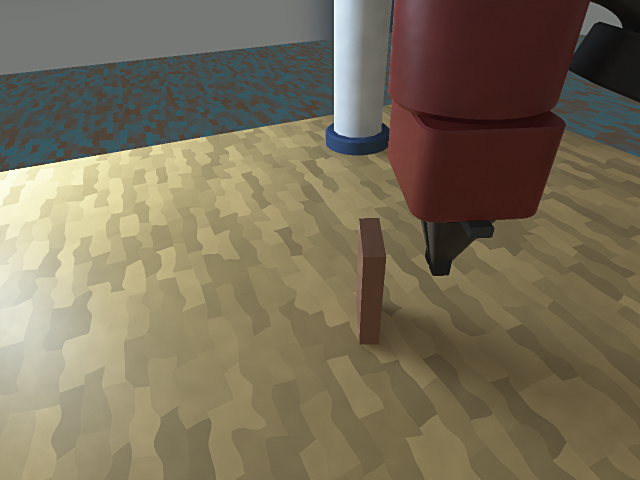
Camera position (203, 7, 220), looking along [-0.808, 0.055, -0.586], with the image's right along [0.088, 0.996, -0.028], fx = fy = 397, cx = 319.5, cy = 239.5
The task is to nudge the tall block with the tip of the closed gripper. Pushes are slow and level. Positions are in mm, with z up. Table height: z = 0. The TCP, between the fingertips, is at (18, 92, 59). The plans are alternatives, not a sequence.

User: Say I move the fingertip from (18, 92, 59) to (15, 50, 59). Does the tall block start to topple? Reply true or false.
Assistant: true

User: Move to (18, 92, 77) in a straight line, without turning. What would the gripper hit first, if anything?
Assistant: Nothing

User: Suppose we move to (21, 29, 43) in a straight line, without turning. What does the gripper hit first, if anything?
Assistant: The tall block

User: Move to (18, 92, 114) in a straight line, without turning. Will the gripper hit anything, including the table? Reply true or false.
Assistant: false

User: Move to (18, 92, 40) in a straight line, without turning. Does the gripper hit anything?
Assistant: No.
